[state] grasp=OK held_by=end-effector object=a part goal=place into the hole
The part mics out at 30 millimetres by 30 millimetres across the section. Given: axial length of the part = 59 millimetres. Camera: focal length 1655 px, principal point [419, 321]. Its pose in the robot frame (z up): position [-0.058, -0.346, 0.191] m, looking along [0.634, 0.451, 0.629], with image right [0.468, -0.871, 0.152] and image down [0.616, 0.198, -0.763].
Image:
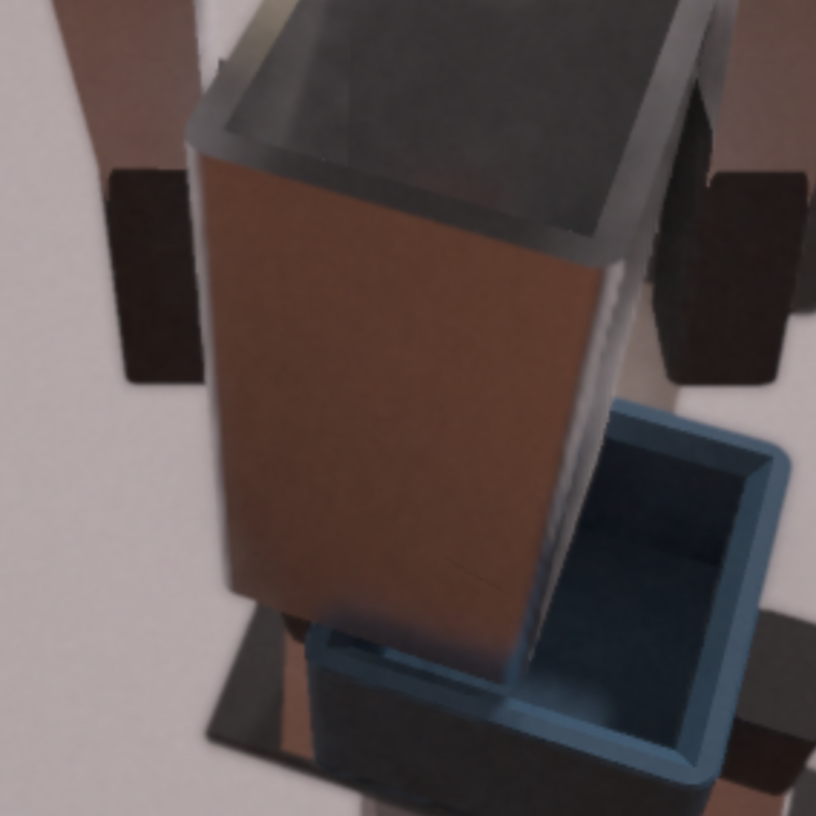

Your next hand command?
Swing the part's tail end 2 degrees to the left, pivoting on its tip. Shift the part 14 mm to the right and 2 mm nearer to the camera. Then slide it straight in.

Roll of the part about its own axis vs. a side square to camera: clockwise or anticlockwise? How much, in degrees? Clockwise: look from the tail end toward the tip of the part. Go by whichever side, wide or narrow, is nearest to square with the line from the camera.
clockwise, 14 degrees

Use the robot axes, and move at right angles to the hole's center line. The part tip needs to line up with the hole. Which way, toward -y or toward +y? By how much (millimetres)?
-y, 12 mm

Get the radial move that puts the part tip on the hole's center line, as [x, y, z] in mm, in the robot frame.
[6.9, -12.3, -1.8]

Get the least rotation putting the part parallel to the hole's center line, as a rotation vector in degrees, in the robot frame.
[0, 0, -2]

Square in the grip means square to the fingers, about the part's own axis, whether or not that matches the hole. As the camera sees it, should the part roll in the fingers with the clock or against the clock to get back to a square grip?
against the clock

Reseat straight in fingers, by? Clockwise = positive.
-19°

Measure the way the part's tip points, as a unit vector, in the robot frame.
[0.85, 0.53, 0.02]
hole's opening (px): [559, 548]
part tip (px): [417, 507]
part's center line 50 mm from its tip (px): [454, 151]
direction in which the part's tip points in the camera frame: [-0.06, 0.61, 0.79]

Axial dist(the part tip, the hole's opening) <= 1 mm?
yes
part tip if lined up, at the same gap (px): [559, 544]
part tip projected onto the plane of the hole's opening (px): [416, 511]
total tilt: 2 degrees
